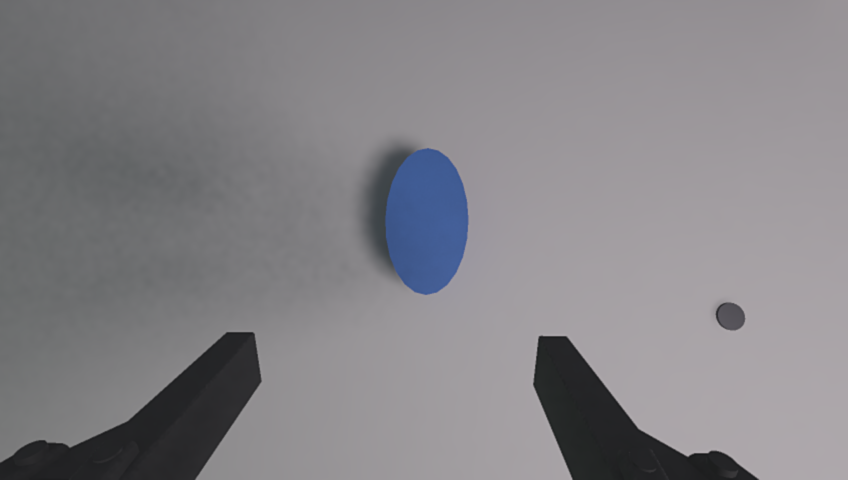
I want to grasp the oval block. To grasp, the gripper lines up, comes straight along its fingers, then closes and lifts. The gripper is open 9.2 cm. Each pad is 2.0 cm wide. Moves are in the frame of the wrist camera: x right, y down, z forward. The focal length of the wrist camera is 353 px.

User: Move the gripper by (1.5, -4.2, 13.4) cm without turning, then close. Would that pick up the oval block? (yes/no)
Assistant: yes

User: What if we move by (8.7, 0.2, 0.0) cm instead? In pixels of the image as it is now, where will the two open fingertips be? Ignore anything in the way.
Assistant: (518, 364) and (797, 368)

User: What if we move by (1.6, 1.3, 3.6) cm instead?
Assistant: (334, 359) and (547, 362)

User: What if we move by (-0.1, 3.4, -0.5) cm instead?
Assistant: (247, 471) and (538, 476)

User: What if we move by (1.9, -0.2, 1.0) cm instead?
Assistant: (322, 343) and (579, 347)

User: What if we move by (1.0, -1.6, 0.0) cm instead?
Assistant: (288, 311) and (565, 314)

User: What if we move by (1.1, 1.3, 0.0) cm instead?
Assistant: (291, 396) and (568, 400)

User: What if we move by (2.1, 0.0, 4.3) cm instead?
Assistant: (349, 326) and (552, 329)

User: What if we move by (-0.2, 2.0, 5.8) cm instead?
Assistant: (308, 359) and (493, 362)
